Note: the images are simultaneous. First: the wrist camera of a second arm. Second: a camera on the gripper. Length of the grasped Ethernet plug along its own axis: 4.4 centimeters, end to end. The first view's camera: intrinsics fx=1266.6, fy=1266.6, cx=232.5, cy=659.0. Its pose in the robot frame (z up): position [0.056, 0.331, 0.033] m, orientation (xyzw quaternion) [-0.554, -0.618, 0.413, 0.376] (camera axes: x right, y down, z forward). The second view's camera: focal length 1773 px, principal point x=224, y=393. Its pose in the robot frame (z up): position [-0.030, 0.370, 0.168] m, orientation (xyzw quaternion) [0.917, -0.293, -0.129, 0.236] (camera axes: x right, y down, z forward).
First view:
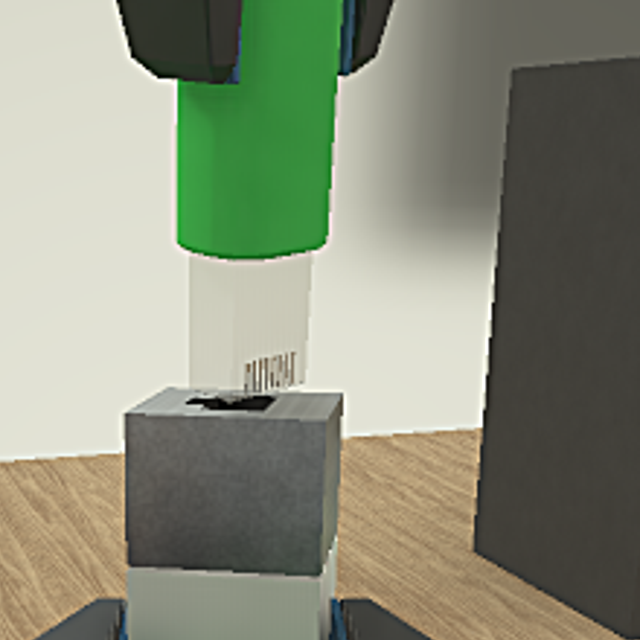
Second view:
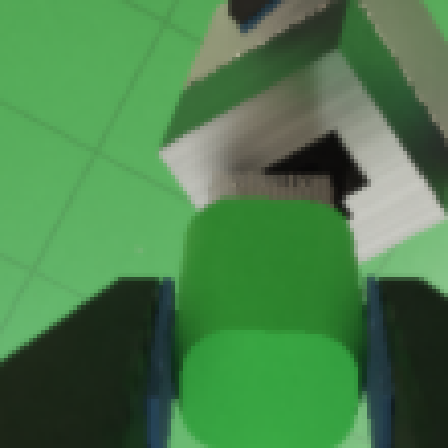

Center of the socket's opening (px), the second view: x=302, y=184
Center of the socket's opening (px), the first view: x=240, y=402
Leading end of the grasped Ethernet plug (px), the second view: x=269, y=205
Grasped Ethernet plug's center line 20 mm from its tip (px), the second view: x=269, y=279
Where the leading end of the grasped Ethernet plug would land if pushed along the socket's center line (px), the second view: x=270, y=199
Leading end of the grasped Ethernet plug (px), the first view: x=247, y=386

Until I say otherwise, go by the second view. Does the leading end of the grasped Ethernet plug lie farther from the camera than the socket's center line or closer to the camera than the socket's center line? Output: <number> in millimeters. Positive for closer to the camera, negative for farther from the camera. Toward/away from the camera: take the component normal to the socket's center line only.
-2.5

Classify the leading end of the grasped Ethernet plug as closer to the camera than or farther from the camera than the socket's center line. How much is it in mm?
2.5 mm farther

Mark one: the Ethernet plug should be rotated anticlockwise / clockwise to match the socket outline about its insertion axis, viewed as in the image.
anticlockwise

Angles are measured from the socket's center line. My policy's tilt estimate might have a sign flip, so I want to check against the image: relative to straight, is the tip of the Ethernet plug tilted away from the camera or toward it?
The tip is tilted away from the camera.

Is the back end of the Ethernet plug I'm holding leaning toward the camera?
Yes.

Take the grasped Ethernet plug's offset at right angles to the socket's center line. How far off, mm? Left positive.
2.7 mm

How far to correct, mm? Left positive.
-2.7 mm

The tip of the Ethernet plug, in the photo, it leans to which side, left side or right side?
left
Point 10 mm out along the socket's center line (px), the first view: x=241, y=306
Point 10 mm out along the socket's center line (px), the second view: x=291, y=230
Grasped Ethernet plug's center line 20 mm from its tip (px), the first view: x=254, y=195
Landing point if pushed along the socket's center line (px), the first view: x=247, y=398

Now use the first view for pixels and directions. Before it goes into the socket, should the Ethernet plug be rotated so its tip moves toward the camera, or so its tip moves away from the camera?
It should be rotated so its tip moves toward the camera.
